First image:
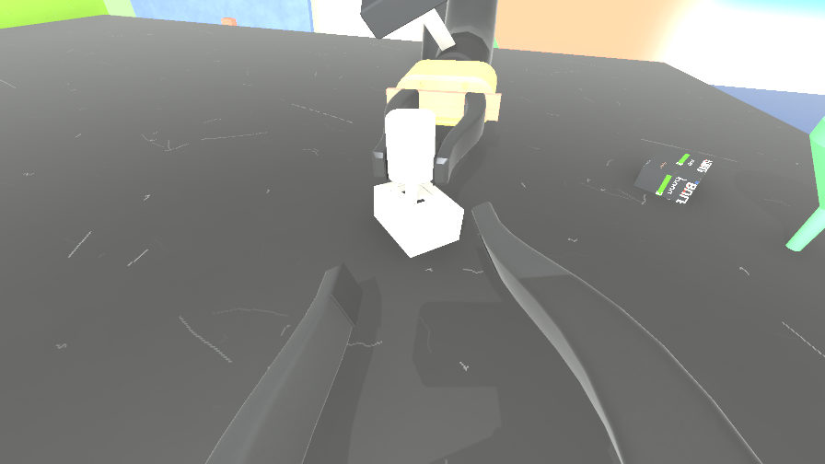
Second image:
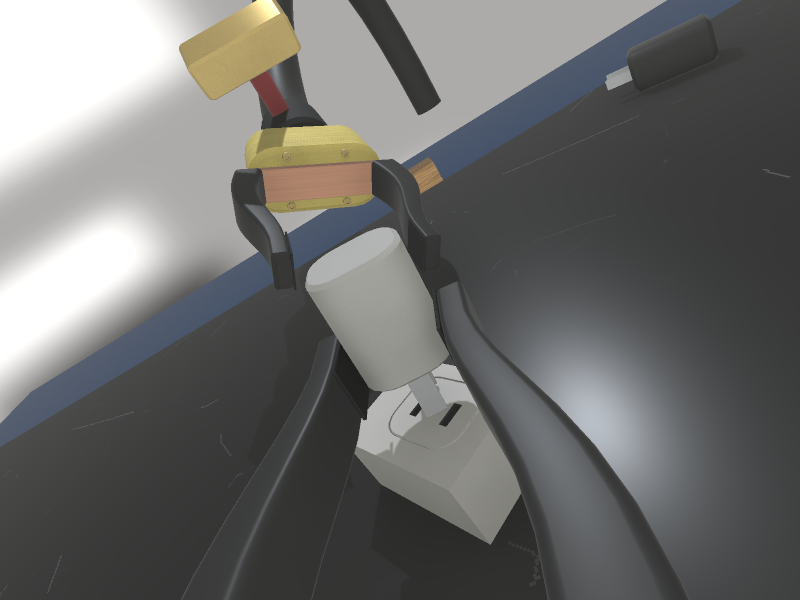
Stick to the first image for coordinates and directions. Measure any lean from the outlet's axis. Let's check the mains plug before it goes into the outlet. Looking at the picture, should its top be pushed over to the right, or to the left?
Right
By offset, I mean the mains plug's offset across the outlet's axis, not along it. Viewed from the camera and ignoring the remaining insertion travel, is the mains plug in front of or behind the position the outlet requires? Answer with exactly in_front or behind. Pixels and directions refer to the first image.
in_front
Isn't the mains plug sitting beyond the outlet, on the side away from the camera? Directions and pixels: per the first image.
No
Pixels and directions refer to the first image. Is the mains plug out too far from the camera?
No
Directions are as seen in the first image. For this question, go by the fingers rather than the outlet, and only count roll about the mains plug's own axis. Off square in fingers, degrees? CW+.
-10.2°
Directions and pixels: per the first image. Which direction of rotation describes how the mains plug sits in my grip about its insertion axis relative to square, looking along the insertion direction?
Counterclockwise
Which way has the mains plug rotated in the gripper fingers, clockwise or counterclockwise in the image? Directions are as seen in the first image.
Counterclockwise
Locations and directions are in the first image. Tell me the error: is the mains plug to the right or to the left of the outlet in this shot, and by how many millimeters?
To the left, 0.8 millimeters
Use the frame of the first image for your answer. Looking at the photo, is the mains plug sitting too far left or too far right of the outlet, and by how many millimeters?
Too far left, 0.8 mm
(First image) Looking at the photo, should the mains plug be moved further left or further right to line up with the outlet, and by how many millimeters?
Further right, 0.8 mm
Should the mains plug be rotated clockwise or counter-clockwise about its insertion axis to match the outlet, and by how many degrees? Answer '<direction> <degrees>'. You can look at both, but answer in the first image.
counter-clockwise 34.4
